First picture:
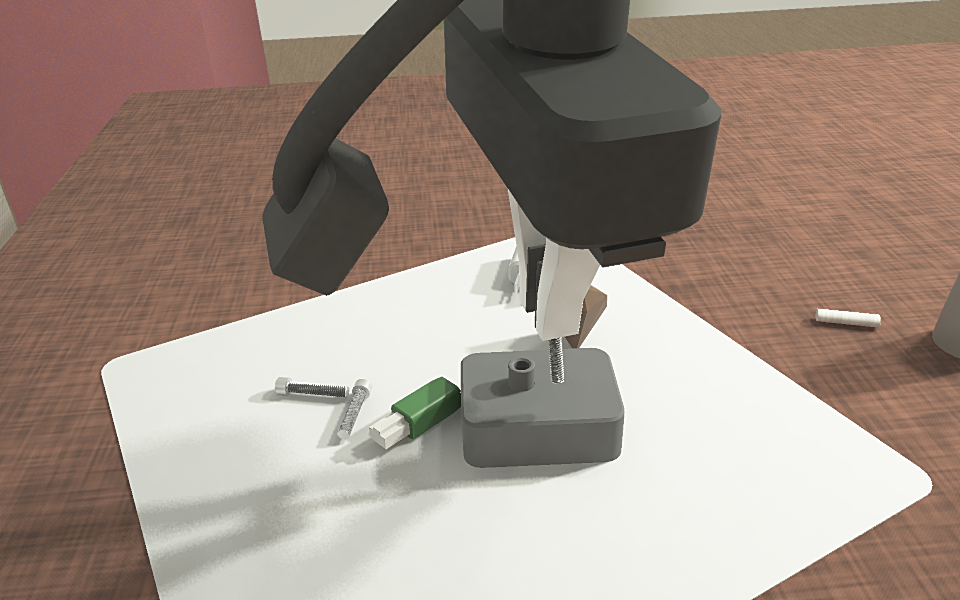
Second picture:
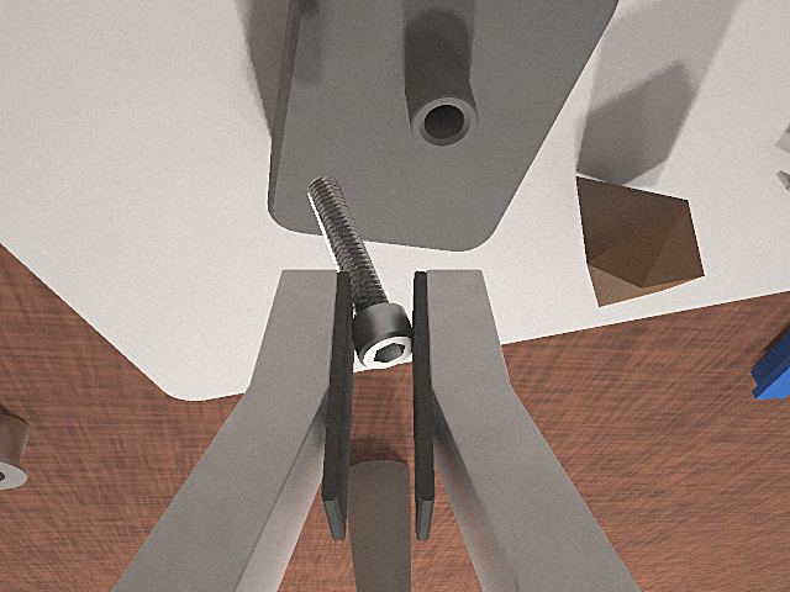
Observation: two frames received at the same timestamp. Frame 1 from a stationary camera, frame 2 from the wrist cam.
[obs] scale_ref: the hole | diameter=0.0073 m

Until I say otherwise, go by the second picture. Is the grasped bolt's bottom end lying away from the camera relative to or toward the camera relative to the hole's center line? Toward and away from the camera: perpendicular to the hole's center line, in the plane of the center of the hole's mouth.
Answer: Away
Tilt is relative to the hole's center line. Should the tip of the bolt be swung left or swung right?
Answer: It should be swung right.
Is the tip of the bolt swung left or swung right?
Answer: It's swung left.
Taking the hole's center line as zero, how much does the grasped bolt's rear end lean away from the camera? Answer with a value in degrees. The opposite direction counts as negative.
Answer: 2
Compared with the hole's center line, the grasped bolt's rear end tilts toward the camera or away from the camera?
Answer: Away
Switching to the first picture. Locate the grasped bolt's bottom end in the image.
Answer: x=557, y=381
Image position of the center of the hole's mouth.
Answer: x=521, y=364
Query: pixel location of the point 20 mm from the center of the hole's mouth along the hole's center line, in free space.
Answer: x=521, y=328
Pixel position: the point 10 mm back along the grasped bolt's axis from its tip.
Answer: x=556, y=359
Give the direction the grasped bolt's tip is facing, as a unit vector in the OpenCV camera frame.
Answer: [0.09, 0.95, 0.31]
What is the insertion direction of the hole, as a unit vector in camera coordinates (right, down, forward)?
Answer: [0.03, 0.84, 0.54]
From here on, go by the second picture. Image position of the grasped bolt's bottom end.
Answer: x=322, y=187
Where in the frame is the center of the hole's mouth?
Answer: x=444, y=125
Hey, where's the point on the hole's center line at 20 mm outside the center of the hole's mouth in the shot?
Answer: x=461, y=203
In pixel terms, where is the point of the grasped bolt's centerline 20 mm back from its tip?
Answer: x=355, y=267
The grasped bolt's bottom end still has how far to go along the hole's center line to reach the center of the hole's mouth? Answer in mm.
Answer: 4.8 mm
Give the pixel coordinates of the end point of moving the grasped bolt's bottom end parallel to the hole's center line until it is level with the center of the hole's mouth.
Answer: x=322, y=170
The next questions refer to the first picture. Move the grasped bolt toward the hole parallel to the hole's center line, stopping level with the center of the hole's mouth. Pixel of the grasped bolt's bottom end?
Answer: x=557, y=389
